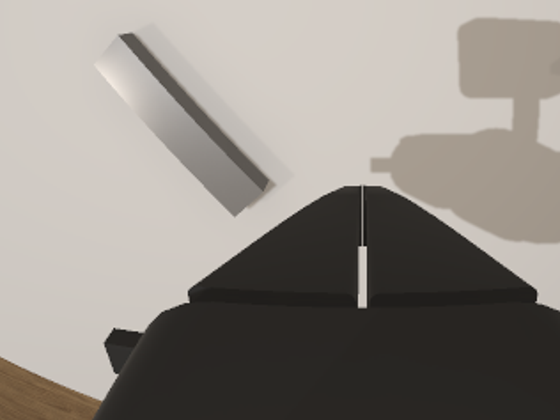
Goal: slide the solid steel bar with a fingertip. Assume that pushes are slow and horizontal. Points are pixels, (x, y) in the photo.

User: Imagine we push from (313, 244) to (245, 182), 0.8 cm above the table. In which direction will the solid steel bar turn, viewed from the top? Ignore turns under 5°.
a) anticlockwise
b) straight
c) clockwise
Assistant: b
